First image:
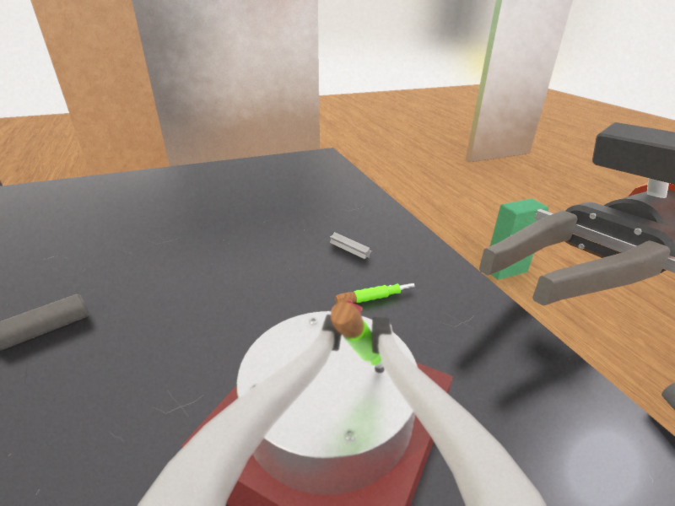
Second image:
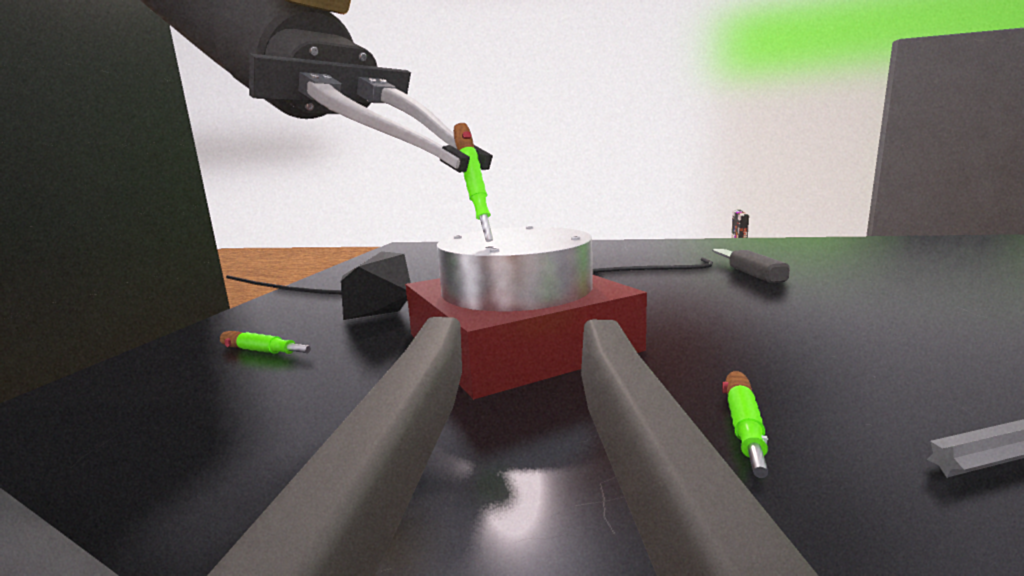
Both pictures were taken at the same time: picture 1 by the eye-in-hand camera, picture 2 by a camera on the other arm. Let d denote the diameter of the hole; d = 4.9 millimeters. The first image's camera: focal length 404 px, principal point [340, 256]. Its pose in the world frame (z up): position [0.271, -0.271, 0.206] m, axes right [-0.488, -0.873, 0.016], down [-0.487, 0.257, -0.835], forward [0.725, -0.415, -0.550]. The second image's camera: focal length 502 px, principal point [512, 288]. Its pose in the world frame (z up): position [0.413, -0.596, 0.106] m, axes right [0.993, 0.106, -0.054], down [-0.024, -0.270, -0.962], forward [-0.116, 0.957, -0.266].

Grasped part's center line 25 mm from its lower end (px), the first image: [368, 348]
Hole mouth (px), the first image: [379, 368]
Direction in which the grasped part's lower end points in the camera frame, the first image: [0.26, 0.47, 0.84]
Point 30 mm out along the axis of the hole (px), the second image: [485, 186]
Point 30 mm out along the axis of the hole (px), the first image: [384, 320]
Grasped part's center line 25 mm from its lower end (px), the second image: [478, 196]
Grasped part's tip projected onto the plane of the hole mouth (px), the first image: [379, 368]
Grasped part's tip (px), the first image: [379, 363]
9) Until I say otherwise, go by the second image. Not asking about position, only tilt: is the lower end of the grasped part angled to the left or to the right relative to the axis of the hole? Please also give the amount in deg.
10 degrees right
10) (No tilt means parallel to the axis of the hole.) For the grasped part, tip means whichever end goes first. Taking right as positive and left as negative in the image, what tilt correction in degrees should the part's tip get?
-10°
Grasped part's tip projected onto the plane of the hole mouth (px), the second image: [490, 247]
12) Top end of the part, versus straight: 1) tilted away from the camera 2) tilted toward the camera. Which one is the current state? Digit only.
1
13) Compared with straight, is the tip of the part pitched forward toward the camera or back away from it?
The tip is pitched forward toward the camera.
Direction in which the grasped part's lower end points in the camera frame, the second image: [0.25, 0.94, -0.24]
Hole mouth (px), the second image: [489, 247]
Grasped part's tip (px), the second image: [489, 240]
